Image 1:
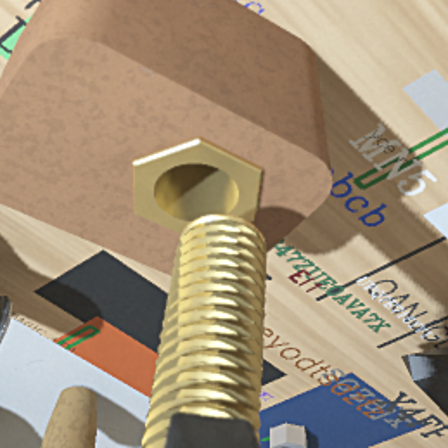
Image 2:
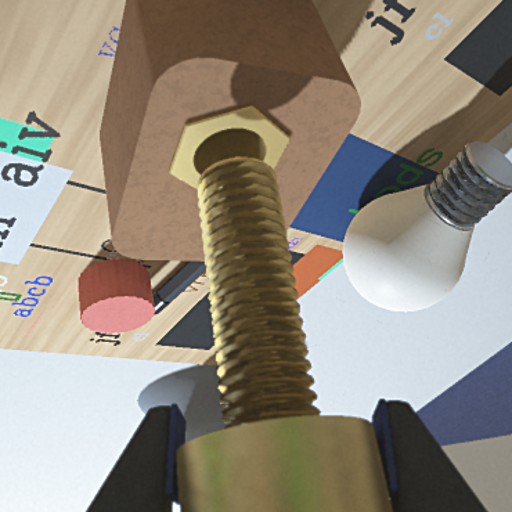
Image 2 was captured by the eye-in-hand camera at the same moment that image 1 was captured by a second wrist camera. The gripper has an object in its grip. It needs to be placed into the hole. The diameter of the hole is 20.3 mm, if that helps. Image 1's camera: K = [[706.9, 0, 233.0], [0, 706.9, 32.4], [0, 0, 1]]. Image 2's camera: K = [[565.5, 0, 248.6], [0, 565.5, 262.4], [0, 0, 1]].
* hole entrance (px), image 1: [196, 193]
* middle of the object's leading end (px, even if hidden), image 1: [222, 245]
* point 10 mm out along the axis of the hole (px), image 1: [193, 227]
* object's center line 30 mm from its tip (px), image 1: [209, 365]
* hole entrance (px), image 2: [230, 156]
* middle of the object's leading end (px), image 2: [236, 181]
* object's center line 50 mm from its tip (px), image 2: [265, 376]
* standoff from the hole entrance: 14.7 mm
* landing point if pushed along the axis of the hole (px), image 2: [224, 139]
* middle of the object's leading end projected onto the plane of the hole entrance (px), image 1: [224, 194]
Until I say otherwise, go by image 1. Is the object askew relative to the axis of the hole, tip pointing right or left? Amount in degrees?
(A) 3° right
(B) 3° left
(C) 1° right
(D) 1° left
A
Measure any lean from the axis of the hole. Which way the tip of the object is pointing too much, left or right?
It points too much to the right.
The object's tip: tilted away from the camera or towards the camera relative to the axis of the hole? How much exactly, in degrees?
away, 6°
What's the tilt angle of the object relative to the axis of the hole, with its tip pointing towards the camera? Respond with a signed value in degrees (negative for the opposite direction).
-6
